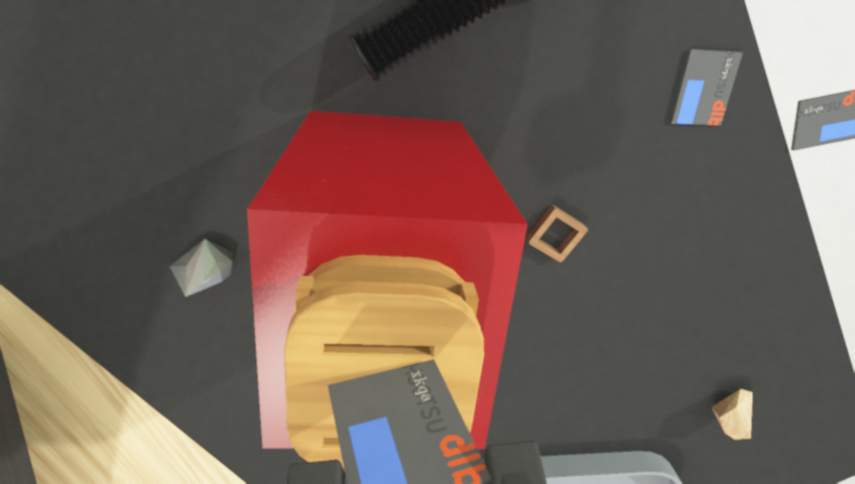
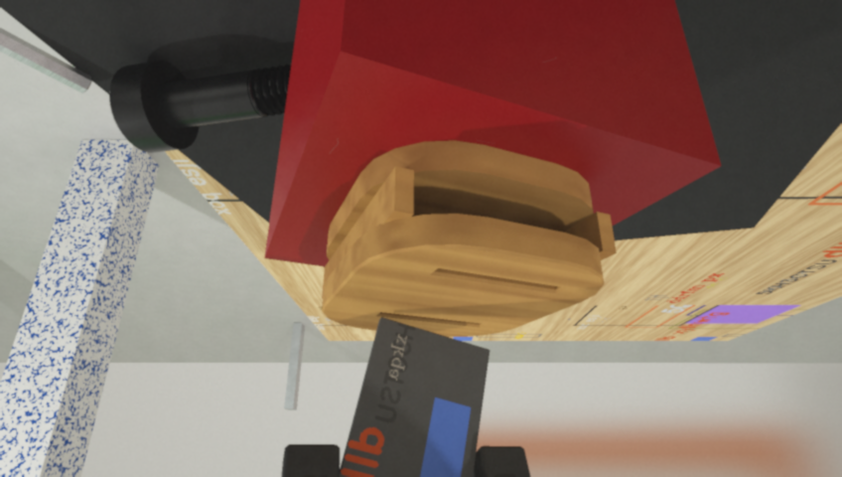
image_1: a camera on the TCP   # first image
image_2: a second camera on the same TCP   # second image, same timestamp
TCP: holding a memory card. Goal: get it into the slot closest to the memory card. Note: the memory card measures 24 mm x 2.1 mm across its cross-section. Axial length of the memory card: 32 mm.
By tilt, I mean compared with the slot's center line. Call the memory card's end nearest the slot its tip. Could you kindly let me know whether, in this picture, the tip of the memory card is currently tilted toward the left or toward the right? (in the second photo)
The tip is tilted toward the right.
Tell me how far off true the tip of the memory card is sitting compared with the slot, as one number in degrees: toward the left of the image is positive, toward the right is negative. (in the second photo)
-11°
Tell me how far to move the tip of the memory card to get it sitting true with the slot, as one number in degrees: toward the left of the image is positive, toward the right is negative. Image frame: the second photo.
11°
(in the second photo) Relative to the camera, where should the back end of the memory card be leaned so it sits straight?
Away from the camera
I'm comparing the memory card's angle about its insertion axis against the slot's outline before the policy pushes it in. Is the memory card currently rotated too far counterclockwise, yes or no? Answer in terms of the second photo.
Yes.
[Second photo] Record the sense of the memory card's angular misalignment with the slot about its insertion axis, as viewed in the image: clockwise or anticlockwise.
anticlockwise
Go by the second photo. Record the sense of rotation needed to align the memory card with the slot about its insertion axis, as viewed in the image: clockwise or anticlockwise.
clockwise
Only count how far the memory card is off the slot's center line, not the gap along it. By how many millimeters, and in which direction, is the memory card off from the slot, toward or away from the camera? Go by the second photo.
4 mm toward the camera
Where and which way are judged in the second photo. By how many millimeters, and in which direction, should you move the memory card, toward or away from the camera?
4 mm away from the camera
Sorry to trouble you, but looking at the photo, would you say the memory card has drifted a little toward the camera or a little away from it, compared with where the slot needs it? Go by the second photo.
toward
